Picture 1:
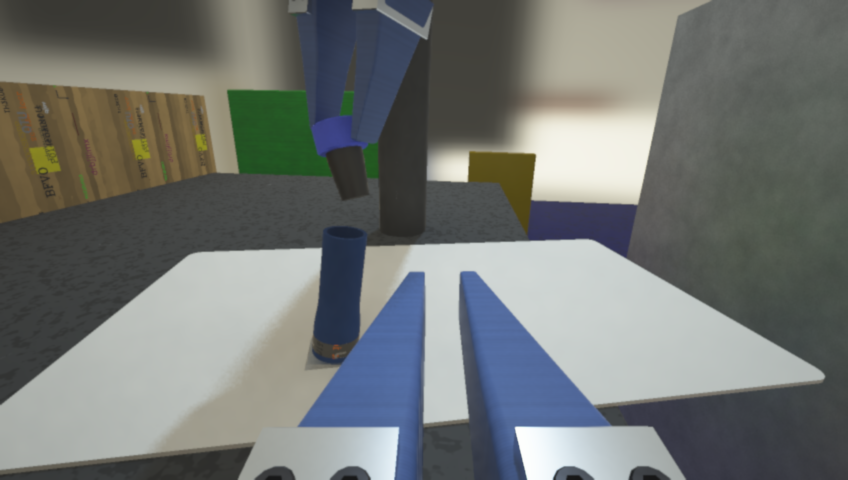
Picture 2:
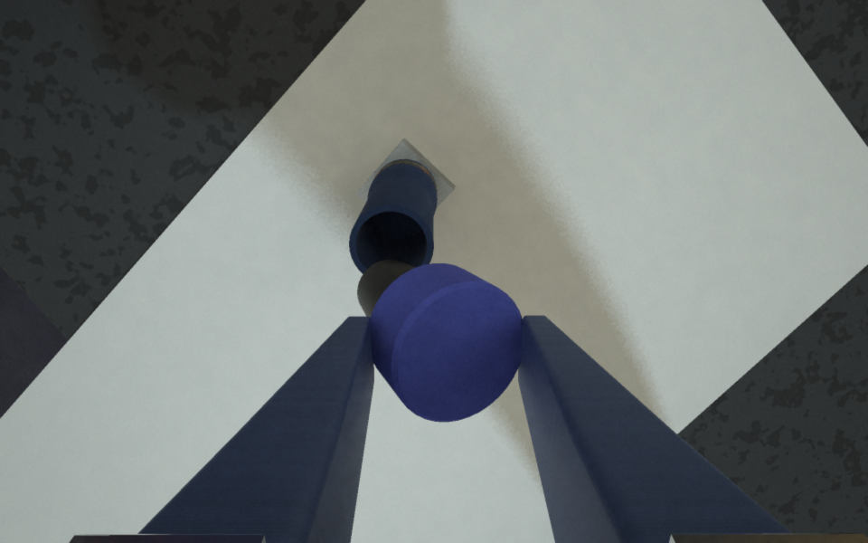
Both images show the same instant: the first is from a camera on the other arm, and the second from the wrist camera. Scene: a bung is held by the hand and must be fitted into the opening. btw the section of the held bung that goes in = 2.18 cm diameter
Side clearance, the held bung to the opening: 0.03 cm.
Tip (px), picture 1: (355, 197)
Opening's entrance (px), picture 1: (345, 232)
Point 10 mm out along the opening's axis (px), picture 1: (346, 216)
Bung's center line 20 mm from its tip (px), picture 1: (347, 165)
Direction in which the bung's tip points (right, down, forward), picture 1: [0.23, 0.97, 0.10]
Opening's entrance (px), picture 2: (391, 246)
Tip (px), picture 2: (387, 289)
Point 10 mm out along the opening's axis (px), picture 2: (388, 256)
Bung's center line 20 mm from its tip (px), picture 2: (414, 313)
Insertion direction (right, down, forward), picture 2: [0.00, -0.34, 0.94]
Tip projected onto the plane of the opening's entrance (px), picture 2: (392, 263)
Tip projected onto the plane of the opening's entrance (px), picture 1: (352, 230)
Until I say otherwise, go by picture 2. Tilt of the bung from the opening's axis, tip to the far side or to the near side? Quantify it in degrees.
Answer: 10° to the far side
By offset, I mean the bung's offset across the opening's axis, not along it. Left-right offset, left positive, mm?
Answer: -1.5 mm
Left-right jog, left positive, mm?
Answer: 1.5 mm
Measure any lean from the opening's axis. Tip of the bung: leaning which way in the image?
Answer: Left
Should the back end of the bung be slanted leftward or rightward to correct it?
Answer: It should be slanted leftward.
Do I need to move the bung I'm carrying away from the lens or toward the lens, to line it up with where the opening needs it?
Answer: I need to move it toward the lens.
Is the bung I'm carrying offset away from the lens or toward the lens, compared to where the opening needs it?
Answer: It's offset away from the lens.
